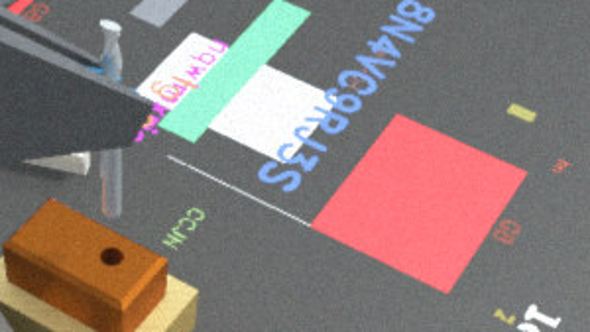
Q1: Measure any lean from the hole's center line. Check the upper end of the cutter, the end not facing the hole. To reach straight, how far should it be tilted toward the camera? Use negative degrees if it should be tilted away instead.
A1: -5.3°

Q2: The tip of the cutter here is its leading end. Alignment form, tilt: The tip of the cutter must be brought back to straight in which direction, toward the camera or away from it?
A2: The tip must be brought back 5.3° toward the camera.
